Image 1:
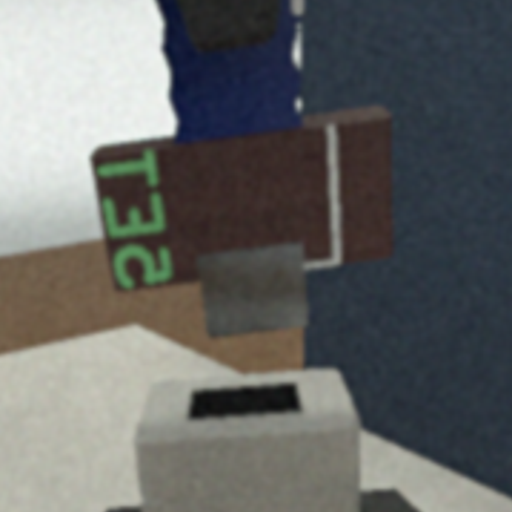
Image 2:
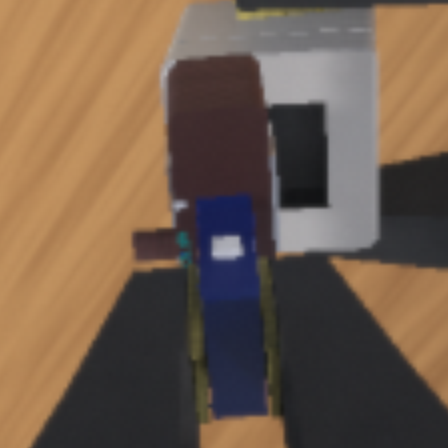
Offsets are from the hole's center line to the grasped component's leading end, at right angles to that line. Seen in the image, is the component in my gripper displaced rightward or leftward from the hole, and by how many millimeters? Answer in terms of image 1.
Rightward, 2.0 mm

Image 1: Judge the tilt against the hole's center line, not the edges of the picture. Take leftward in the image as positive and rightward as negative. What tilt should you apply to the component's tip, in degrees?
3°

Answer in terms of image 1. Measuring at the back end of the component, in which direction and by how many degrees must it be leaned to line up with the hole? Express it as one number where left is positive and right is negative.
-3°

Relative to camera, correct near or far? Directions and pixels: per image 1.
Near

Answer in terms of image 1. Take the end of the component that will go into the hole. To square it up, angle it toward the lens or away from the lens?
Toward the lens

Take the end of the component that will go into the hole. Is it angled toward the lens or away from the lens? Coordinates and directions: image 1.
Away from the lens

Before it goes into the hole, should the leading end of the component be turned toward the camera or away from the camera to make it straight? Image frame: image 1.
toward
